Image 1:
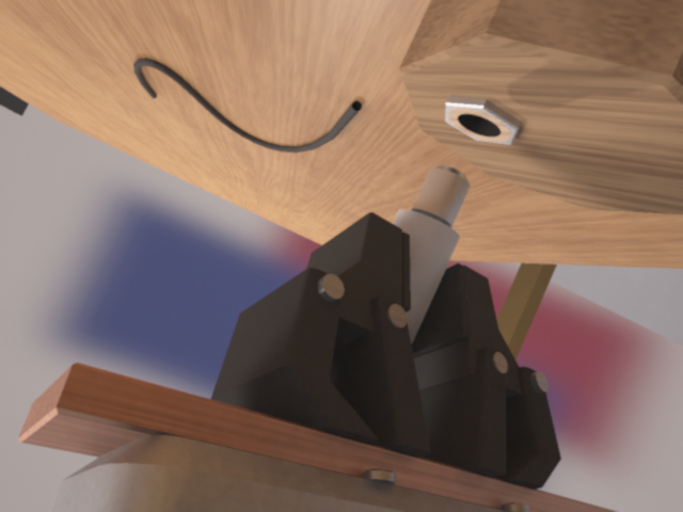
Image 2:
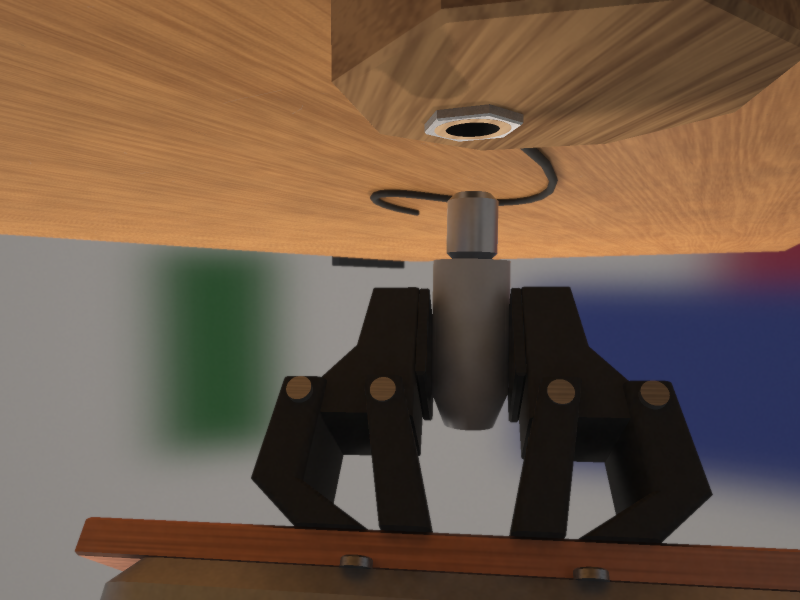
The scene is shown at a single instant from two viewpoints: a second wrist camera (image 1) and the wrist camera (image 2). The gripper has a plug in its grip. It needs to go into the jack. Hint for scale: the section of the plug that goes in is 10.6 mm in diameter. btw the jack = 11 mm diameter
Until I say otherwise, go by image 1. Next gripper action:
Move the plug 1 mm right and 2 mm closer to the camera. Then push it straight in.
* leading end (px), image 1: (452, 173)
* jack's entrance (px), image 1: (478, 125)
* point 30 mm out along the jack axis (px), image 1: (428, 237)
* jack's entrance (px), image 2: (472, 129)
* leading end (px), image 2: (472, 194)
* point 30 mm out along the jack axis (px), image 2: (473, 276)
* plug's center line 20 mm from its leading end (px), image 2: (471, 289)
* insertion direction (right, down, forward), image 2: [-0.01, -1.00, -0.03]
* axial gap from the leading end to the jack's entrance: 13 mm
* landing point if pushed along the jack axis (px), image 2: (472, 132)
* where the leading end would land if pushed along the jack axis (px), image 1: (473, 126)
